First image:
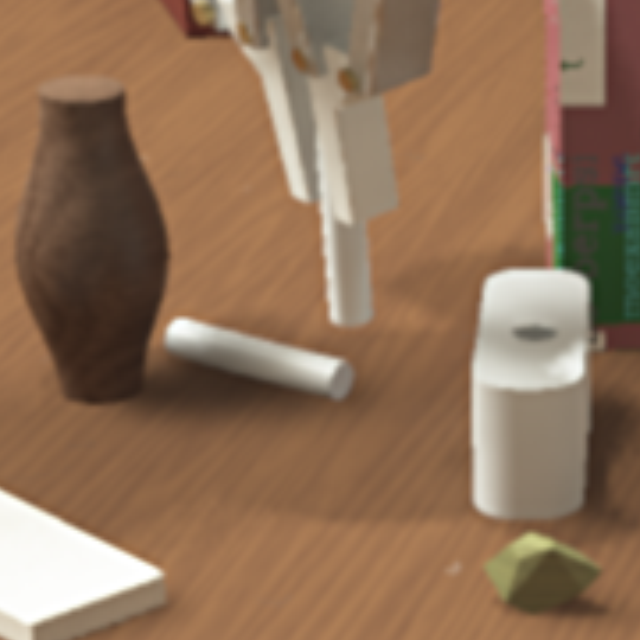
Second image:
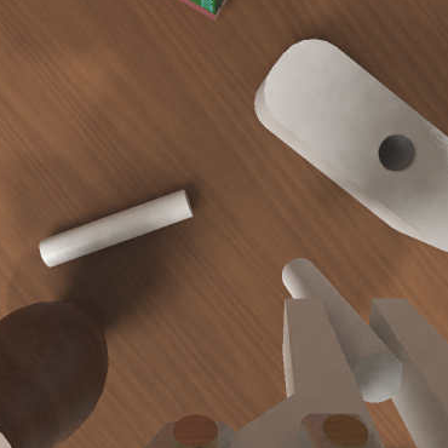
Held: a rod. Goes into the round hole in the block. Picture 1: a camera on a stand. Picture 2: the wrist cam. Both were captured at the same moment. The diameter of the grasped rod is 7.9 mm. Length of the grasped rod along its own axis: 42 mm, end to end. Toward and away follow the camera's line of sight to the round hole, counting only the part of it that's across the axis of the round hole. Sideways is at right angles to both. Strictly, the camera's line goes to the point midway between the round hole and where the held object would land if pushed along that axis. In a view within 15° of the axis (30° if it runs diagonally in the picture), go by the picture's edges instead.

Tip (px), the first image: (352, 316)
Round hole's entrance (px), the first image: (535, 331)
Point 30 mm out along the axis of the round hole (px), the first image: (533, 189)
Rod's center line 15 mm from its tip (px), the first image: (346, 249)
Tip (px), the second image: (299, 274)
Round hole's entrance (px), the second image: (397, 152)
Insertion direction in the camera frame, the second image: [0.00, -0.07, 1.00]
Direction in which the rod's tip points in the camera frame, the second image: [-0.10, -0.18, 0.98]
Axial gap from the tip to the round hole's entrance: 2.5 mm
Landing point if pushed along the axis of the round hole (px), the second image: (297, 272)
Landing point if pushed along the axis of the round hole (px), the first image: (352, 328)
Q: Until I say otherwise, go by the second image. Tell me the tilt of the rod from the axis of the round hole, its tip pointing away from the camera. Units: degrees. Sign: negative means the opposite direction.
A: -8
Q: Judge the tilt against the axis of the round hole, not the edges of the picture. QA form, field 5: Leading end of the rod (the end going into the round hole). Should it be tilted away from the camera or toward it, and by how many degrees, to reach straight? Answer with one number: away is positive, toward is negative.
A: 8°
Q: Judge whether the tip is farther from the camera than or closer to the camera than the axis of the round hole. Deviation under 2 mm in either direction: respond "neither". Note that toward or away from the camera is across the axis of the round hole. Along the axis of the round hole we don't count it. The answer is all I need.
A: Closer
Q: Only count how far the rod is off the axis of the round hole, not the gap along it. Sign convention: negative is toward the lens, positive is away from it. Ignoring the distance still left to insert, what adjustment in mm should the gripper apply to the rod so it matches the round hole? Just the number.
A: 8.8
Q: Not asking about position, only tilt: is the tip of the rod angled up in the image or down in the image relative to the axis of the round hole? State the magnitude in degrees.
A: 3° up
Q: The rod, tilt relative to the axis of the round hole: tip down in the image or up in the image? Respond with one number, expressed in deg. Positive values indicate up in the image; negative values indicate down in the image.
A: 3
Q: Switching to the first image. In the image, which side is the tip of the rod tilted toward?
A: Right
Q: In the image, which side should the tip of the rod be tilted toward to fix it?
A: Left
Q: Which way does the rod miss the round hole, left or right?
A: left
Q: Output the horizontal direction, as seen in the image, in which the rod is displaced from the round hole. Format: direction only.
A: left
